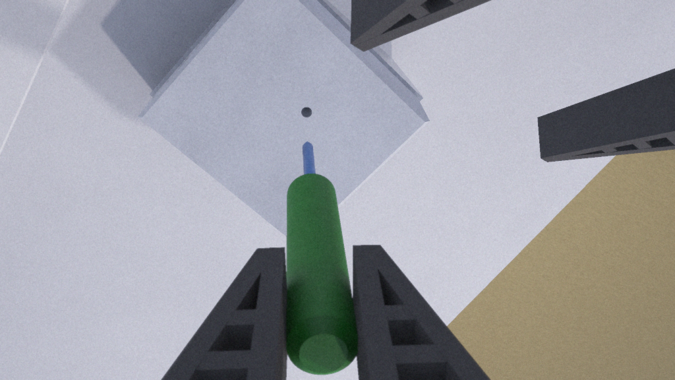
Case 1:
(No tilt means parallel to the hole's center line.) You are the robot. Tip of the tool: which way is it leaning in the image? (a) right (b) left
b
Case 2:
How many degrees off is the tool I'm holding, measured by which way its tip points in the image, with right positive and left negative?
-2°
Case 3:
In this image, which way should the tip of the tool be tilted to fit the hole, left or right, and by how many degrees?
Right, 2 degrees
